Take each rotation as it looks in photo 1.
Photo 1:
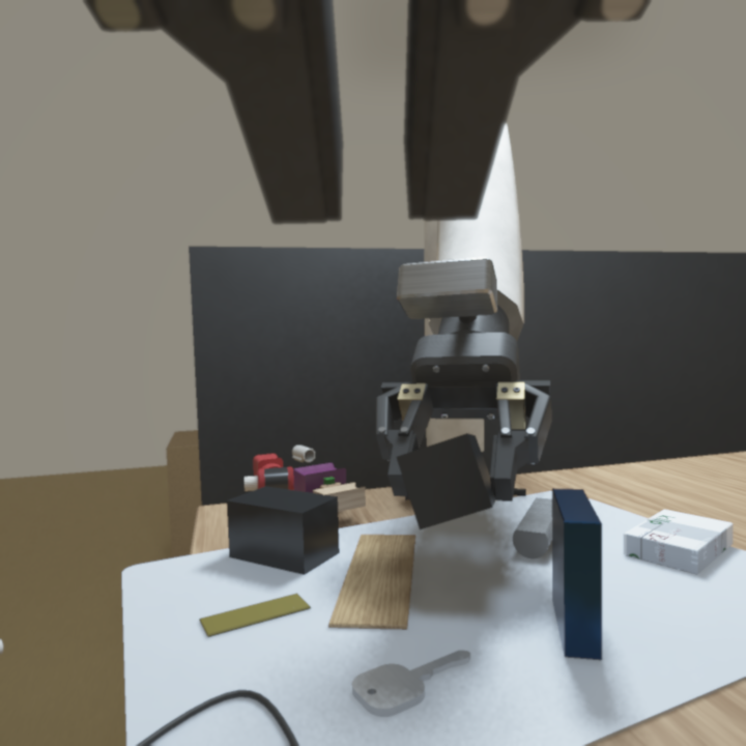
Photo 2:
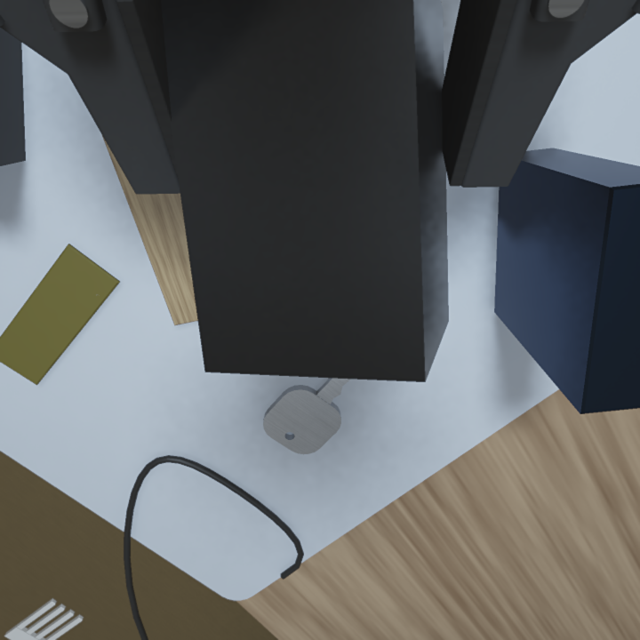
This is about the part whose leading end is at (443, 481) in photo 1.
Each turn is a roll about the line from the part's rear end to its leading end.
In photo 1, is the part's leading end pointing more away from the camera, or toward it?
Toward

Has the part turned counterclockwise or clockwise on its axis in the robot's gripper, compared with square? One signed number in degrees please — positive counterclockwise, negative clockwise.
19
